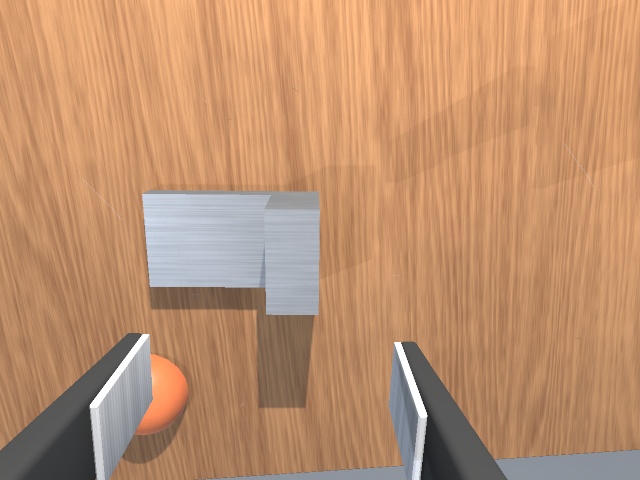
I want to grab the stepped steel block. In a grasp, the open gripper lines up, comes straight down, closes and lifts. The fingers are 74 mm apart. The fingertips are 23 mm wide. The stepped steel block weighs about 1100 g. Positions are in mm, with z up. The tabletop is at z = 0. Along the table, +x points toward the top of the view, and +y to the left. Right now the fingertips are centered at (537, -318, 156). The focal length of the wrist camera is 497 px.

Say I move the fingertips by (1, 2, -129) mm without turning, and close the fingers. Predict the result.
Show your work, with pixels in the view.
Open fingertips: (220, 246) and (352, 251)
Their height above the table: 27 mm
Way in: clear.
The fingers overlap it by 27 mm from their tips.
Width at the pads: 27 mm
Once gripped, the pads press on it head-on.
Weight: about 1100 g
Center of mass: (259, 244), 20 mm horizontally from the middle of where it's gripped
The pads can hold that.
Answer: It's held firmly, and lifts cleanly.
